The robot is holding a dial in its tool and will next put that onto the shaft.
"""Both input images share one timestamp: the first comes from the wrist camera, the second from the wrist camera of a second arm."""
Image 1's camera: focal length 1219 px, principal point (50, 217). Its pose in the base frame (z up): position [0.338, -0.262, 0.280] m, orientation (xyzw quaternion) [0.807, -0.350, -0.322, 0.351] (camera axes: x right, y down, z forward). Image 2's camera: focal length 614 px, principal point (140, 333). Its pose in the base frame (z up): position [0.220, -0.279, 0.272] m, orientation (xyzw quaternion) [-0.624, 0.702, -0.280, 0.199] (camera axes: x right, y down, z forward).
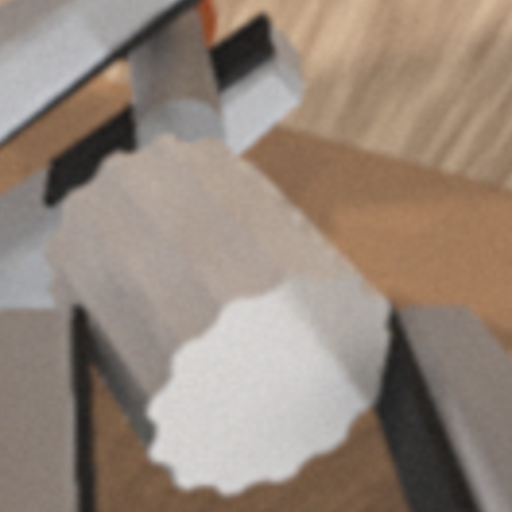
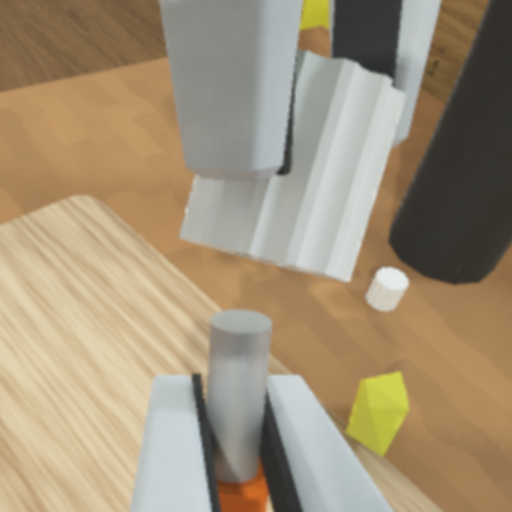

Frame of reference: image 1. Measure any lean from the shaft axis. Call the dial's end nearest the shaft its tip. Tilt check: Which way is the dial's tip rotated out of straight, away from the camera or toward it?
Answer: The tip is rotated 4° toward the camera.
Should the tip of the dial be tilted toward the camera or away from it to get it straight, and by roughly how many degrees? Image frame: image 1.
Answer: Away from the camera, 4°
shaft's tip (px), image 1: (181, 138)
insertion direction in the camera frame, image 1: [0.00, -0.56, 0.83]
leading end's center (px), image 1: (154, 238)
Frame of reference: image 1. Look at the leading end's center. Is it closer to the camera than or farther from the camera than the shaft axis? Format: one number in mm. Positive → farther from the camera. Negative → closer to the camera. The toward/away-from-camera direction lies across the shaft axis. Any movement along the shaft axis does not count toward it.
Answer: 3.4
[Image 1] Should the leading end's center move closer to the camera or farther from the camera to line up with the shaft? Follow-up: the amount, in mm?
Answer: 3.4 mm closer
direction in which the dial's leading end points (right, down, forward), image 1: [-0.36, -0.53, 0.77]
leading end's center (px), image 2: (261, 259)
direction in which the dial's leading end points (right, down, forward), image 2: [-0.25, 0.96, 0.14]
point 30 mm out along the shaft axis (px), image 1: (222, 373)
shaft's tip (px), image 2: (240, 320)
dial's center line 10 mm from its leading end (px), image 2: (287, 169)
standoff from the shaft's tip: 9.4 mm
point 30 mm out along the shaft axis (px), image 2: (260, 55)
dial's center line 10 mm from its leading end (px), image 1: (213, 311)
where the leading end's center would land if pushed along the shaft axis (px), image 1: (147, 176)
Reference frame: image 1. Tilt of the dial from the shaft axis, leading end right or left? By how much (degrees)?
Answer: 21 deg left
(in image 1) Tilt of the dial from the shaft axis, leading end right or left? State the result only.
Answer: left
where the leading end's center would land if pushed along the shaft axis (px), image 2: (255, 336)
